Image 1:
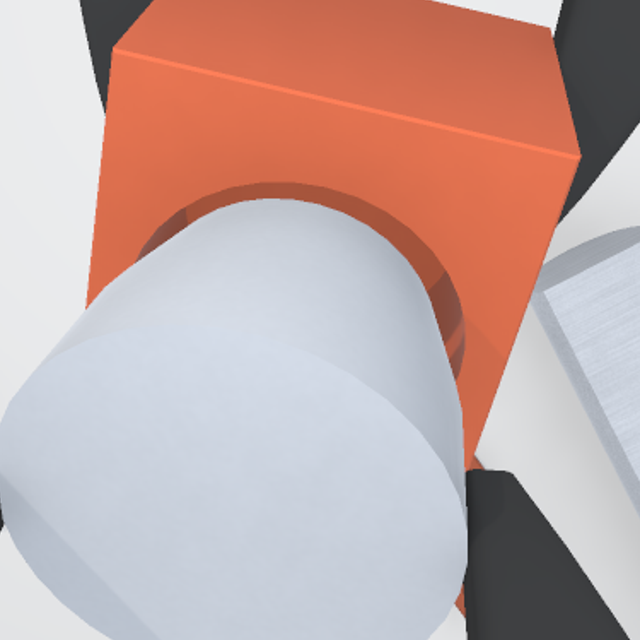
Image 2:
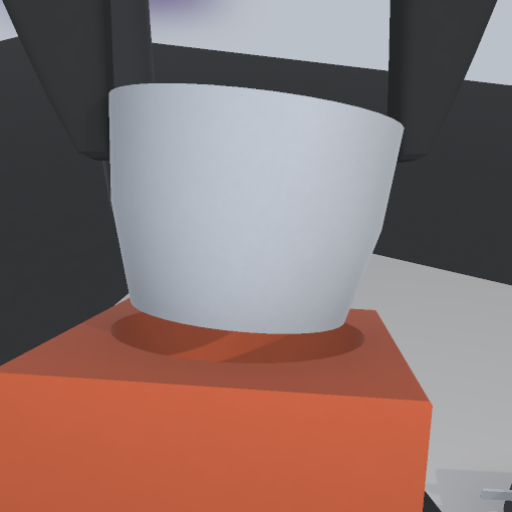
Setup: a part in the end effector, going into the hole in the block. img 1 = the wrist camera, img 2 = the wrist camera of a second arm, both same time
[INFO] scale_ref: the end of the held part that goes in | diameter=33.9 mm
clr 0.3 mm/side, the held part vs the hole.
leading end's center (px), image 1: [291, 325]
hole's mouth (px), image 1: [292, 333]
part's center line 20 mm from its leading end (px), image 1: [238, 480]
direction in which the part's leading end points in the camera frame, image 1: [0.17, -0.44, 0.88]
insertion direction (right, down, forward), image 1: [0.11, -0.44, 0.89]
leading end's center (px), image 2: [239, 308]
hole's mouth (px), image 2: [239, 328]
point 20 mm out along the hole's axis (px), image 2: [245, 181]
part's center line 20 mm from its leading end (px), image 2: [254, 152]
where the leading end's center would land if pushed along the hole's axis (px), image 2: [238, 334]
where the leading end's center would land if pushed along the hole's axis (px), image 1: [296, 303]
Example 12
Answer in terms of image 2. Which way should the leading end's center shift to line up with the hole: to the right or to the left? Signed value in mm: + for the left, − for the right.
-0.1
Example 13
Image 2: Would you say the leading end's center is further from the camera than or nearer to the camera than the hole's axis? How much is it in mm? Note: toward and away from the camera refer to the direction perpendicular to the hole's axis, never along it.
nearer, 3.6 mm
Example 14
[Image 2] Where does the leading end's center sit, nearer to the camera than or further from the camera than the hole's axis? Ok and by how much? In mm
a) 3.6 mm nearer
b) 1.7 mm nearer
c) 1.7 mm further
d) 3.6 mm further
a
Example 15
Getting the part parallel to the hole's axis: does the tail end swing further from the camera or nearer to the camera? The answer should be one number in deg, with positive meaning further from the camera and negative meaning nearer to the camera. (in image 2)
0
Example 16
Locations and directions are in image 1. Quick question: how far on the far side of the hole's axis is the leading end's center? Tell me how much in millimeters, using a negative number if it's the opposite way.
-3.6
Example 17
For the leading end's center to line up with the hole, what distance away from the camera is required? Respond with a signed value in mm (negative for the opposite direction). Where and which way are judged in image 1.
3.6
